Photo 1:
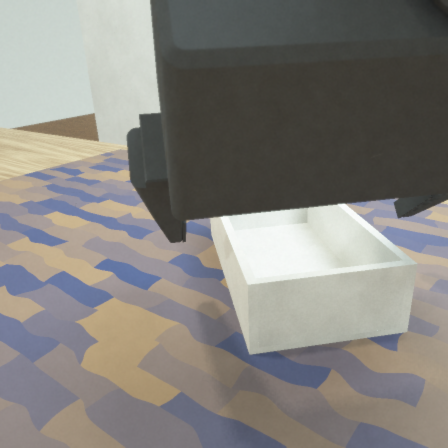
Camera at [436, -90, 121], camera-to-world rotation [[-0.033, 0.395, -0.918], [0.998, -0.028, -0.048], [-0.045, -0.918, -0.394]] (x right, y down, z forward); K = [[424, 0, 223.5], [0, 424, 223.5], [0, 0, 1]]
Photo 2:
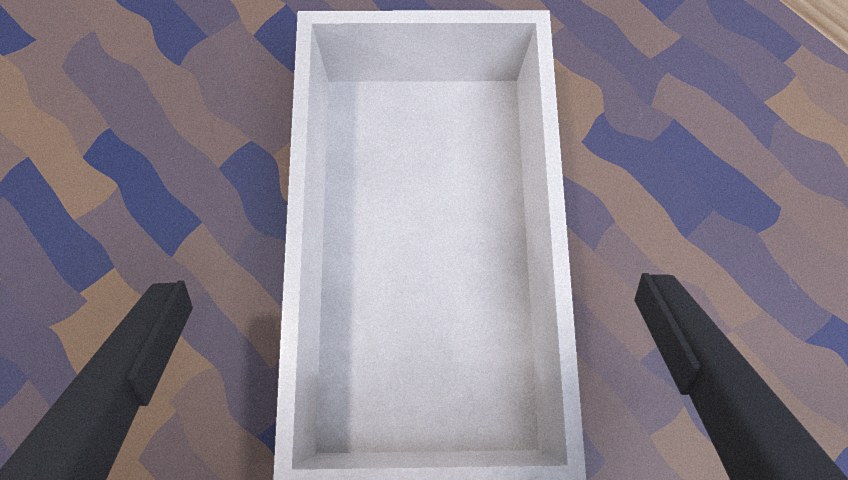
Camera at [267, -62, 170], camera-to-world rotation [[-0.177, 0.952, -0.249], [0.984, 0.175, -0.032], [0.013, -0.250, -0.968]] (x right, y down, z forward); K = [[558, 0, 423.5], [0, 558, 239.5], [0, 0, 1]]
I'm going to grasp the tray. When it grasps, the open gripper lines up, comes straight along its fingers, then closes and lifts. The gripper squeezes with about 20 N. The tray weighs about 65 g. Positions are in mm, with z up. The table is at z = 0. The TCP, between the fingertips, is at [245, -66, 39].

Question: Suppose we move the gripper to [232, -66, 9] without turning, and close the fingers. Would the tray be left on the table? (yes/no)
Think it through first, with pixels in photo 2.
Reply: Open fingertips: [243, 265] and [603, 259]
Their height above the table: 9 mm
Way in: clear.
The fingers overlap it by 43 mm from their tips.
Width at the pads: 70 mm
Once gripped, the pads press on it head-on.
Weight: about 65 g
Center of mass: [425, 243]
The pads can hold that.
Answer: no
